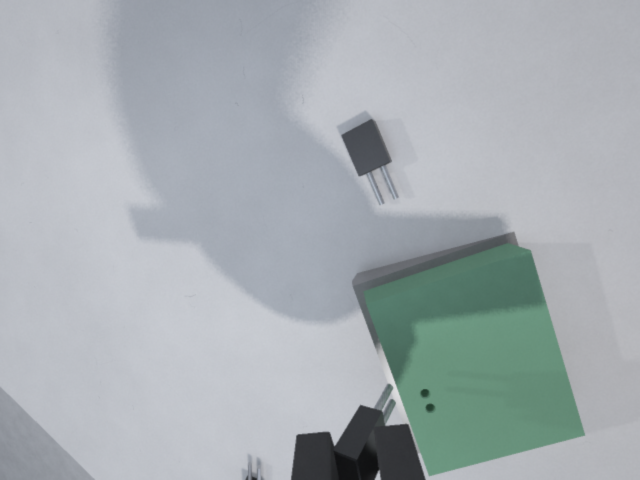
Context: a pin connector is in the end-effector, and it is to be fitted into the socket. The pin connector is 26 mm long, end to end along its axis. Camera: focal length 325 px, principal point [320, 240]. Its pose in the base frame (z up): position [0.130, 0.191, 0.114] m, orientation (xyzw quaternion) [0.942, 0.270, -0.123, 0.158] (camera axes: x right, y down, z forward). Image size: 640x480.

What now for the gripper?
Tilt the pin connector's rear end 30° right, pivoting on its tip. Roll it 11° counterclockwise, as seen from its rear end. Move the pin connector 10 mm right and 10 mm farther from the camera. Then guide it straight in.

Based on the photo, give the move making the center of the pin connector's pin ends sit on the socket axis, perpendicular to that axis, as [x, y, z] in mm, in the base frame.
[13.6, 0.6, -2.5]

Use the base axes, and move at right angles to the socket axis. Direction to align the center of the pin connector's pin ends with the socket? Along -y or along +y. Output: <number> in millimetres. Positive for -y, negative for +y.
-1

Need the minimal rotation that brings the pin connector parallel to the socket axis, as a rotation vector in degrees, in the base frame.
[-24, 19, 0]

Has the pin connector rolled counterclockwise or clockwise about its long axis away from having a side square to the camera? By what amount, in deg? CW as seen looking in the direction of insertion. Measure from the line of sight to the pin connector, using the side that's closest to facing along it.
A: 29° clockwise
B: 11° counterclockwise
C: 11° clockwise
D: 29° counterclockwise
D

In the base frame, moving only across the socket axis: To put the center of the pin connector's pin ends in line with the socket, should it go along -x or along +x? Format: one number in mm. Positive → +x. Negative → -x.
14

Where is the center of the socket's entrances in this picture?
[427, 400]

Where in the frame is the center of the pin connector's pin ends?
[391, 394]

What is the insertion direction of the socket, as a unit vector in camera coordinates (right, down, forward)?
[0.06, -0.15, 0.99]

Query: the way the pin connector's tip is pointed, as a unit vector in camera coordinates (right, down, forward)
[0.53, -0.30, 0.79]

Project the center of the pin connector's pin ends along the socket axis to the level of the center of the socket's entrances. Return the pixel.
[387, 379]

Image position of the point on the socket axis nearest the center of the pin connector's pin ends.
[434, 416]

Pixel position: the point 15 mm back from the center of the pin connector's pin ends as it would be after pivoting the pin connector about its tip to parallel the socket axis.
[400, 433]
